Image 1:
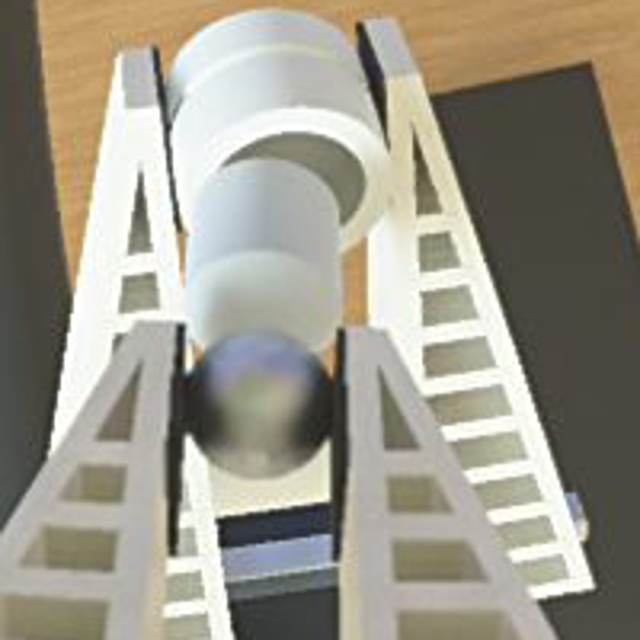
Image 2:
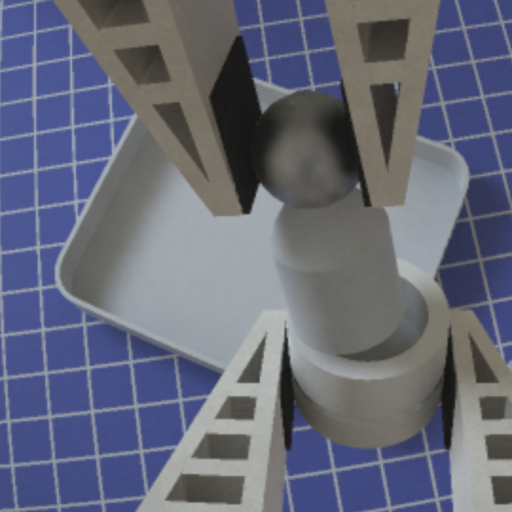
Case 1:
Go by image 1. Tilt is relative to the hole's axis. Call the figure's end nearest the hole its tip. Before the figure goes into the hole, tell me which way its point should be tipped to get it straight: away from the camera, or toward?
Toward
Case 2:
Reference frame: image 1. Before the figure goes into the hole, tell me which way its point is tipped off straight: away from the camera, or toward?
Away
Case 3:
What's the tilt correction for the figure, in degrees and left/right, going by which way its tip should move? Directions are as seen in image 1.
8° left
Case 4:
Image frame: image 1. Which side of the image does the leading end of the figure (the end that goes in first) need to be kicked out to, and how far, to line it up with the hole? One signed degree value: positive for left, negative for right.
8°
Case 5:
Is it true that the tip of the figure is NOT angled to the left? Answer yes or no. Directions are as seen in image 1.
yes
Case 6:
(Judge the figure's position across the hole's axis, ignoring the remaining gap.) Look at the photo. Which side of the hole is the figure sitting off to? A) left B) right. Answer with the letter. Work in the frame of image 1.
A
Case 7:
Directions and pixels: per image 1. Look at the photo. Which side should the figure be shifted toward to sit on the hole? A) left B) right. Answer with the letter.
B
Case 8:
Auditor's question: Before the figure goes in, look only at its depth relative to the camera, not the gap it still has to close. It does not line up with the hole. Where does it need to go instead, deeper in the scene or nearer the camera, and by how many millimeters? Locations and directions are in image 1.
Nearer the camera, 1.4 mm
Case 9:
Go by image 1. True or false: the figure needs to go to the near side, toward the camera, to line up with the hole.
True
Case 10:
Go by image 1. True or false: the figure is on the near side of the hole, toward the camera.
False
